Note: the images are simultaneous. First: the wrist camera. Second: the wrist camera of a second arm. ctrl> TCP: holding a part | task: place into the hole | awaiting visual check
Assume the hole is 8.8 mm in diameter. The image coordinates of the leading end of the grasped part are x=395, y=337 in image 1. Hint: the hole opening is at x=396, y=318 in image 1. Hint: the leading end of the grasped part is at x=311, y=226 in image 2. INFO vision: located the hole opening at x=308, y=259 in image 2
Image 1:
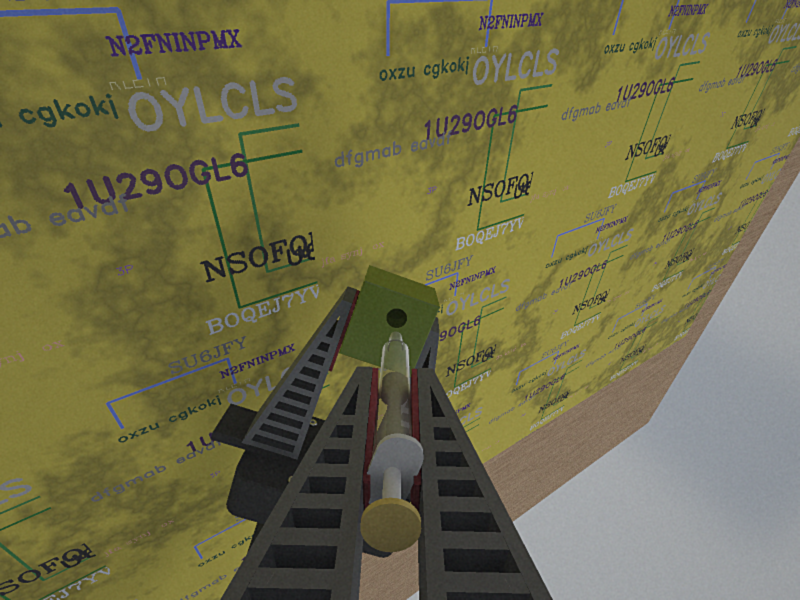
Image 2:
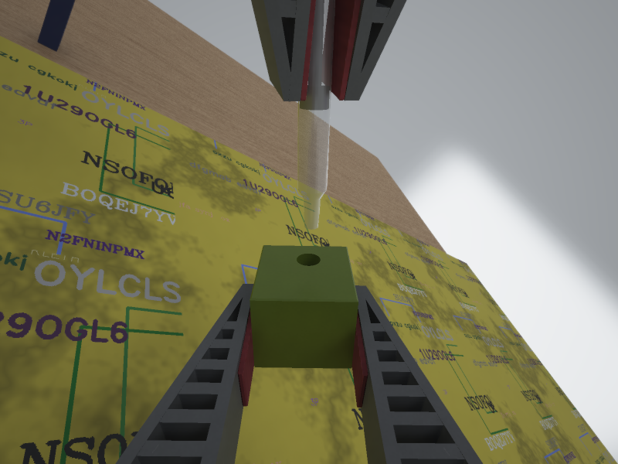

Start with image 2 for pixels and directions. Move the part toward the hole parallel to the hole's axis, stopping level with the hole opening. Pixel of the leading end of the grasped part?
x=310, y=263
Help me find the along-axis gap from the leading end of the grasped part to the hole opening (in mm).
14.7
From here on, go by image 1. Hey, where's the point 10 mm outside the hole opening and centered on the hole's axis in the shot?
x=396, y=326
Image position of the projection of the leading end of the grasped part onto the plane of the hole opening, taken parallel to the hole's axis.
x=396, y=324
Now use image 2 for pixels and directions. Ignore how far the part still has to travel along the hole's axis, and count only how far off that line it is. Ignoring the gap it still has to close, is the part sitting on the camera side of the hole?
Yes
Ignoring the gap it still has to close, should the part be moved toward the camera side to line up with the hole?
No
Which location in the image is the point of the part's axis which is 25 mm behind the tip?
x=313, y=153
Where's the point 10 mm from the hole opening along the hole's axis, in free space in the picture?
x=309, y=235
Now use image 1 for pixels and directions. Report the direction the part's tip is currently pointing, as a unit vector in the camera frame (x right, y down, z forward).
[0.00, -0.30, 0.95]
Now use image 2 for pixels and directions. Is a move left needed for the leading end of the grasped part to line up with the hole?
Yes
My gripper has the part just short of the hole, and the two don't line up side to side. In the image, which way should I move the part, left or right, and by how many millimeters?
Left, 0.7 mm
